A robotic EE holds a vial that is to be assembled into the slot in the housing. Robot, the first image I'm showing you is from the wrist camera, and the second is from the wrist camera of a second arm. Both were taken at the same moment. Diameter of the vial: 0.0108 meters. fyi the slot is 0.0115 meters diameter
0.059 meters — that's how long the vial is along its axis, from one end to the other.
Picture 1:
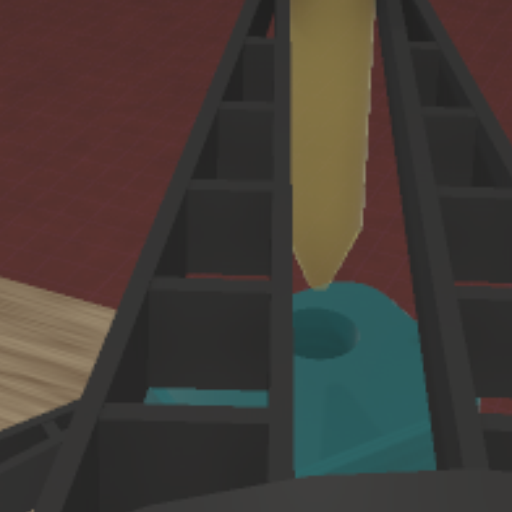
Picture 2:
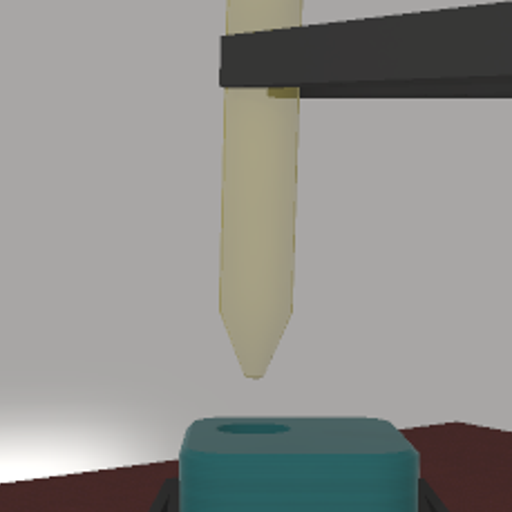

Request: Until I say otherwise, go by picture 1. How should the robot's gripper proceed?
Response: It's lined up and straight, so guide it straight in.
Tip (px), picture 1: (318, 283)
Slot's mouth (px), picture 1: (316, 333)
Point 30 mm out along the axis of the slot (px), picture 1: (326, 132)
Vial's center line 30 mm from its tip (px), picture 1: (327, 82)
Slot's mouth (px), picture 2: (253, 428)
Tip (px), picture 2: (253, 377)
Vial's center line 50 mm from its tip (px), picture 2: (263, 30)
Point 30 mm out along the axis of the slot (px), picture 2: (253, 225)
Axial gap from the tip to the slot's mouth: 7.6 mm
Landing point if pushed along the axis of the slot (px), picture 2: (253, 428)
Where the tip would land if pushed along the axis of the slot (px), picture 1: (316, 333)
